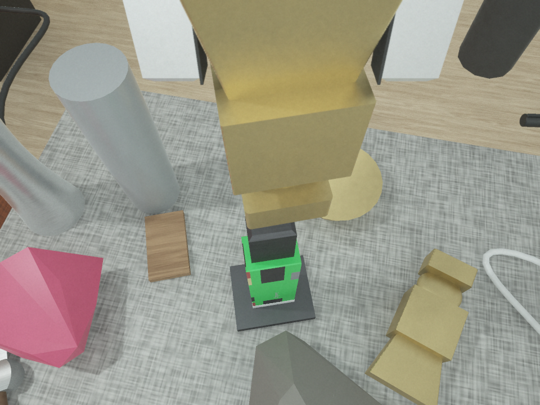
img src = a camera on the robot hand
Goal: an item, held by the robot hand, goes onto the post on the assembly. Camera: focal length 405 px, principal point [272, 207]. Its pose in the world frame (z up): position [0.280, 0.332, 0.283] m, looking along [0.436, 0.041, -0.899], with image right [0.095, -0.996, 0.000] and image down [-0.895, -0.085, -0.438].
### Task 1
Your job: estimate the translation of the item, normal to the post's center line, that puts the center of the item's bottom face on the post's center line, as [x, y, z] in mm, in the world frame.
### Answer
[-1.0, 4.7, 0.0]
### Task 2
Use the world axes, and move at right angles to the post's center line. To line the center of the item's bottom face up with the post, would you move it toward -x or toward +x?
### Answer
-x
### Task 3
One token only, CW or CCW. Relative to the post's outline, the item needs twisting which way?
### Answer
CW
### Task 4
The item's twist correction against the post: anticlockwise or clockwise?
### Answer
The twist correction is clockwise.
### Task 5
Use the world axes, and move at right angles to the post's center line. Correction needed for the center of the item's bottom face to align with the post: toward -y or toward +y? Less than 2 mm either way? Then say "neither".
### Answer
+y
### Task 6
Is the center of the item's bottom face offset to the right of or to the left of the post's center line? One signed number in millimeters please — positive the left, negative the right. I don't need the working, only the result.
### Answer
-4.8
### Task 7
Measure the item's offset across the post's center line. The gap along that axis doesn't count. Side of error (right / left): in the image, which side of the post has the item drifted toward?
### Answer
Right
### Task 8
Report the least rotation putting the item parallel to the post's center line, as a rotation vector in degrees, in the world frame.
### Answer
[0, 0, 0]
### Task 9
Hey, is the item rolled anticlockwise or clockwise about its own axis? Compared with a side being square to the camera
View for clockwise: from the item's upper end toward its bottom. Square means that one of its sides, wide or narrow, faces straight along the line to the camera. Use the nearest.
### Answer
anticlockwise
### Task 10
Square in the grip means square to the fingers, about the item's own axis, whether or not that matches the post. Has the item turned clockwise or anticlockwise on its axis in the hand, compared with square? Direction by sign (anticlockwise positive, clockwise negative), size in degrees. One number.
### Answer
10.7
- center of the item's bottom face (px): [282, 197]
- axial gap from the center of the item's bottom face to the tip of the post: 23.9 mm
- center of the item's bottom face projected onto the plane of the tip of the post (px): [281, 222]
